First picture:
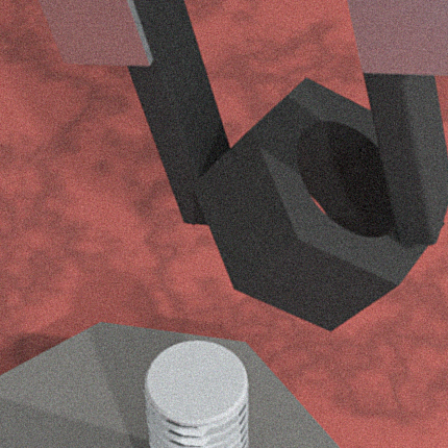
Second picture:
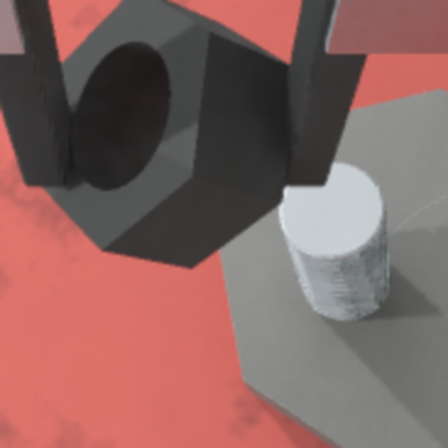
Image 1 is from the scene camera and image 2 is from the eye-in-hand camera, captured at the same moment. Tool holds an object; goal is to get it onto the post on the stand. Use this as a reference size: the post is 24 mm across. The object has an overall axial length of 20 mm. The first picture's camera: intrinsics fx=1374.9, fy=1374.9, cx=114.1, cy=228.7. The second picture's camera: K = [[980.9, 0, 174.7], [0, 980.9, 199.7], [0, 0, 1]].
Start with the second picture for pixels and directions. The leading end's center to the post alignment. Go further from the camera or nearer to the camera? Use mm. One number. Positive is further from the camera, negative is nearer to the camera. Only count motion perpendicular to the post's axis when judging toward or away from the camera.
2.0
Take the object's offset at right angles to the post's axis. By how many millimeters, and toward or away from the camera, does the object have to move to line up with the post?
2.0 mm away from the camera.
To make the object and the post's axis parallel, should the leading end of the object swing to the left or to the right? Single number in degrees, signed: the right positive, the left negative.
-35
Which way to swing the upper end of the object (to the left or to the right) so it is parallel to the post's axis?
right
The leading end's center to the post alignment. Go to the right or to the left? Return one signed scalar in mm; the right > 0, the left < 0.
19.2
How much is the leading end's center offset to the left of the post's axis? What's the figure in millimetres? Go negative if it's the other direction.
19.2
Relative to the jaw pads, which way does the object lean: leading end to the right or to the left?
right
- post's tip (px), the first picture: (195, 379)
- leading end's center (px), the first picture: (286, 229)
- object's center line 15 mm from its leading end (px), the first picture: (333, 192)
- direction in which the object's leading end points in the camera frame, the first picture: [-0.49, 0.47, 0.73]
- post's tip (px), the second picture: (331, 208)
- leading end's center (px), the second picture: (208, 144)
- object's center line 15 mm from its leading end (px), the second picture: (143, 123)
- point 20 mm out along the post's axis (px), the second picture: (324, 171)
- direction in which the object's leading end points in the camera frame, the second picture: [0.73, 0.19, 0.65]
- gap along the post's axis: 49.9 mm
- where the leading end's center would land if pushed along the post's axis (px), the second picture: (250, 241)
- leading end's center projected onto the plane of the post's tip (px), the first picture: (282, 379)
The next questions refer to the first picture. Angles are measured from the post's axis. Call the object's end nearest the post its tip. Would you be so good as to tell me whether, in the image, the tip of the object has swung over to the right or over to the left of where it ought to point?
It has swung 34° over to the left.
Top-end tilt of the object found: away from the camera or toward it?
The top end is tilted 8° toward the camera.
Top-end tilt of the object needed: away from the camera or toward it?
The top end needs tilting 8° away from the camera.
